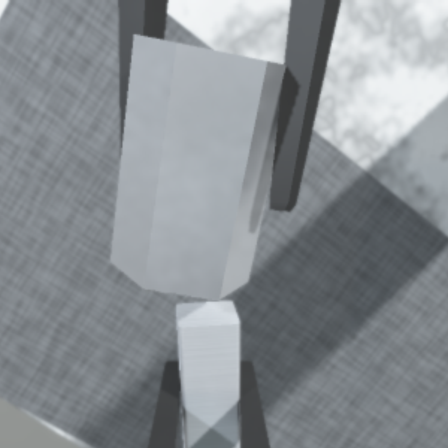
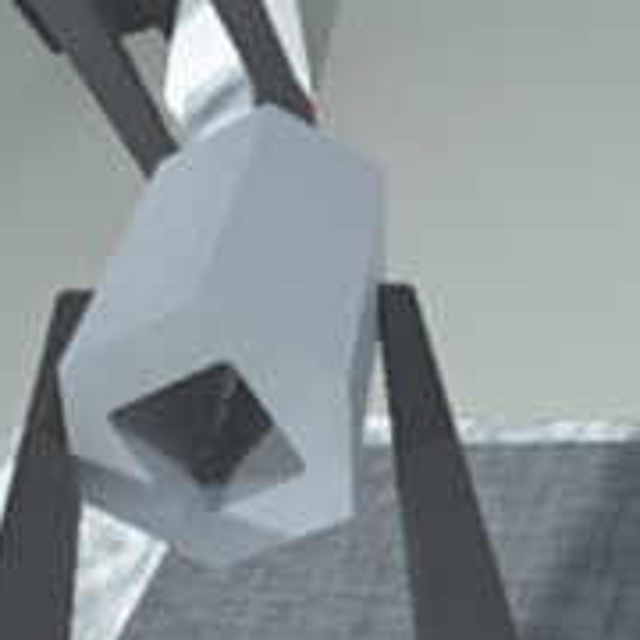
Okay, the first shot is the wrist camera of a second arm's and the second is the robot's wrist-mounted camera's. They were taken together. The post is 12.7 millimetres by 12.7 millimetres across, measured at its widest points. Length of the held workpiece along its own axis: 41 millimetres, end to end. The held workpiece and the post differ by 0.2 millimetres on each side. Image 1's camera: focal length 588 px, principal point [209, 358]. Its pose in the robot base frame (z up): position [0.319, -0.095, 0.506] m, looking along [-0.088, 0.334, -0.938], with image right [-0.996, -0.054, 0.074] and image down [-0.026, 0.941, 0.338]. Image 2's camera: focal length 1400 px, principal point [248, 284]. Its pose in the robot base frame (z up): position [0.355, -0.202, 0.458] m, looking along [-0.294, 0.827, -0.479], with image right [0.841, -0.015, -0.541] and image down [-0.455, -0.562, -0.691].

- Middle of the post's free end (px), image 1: [206, 313]
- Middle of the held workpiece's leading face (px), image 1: [180, 273]
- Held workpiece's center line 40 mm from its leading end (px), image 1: [215, 54]
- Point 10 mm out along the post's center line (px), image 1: [205, 269]
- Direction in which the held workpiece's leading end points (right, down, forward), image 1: [-0.18, 0.87, 0.46]
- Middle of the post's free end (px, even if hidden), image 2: [243, 225]
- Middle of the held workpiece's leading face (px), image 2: [274, 221]
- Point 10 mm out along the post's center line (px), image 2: [244, 259]
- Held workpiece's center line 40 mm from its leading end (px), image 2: [208, 439]
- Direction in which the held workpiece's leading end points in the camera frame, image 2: [0.16, -0.50, 0.85]
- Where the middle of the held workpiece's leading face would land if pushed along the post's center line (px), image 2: [272, 189]
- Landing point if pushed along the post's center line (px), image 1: [182, 318]
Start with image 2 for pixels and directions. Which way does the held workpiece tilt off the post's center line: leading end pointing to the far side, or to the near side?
Near side
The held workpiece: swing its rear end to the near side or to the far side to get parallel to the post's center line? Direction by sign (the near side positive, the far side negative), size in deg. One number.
6
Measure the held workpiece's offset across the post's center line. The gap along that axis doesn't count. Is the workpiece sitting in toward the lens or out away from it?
in
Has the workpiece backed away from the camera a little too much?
No
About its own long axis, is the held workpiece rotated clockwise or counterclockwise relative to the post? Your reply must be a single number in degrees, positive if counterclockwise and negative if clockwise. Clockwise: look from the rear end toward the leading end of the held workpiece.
-2
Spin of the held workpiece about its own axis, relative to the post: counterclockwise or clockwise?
Clockwise
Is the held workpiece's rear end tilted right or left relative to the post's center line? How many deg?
Left, 10°
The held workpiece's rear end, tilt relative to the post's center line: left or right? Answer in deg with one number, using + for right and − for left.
-10
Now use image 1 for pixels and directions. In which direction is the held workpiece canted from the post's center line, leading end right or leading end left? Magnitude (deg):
Left, 12°
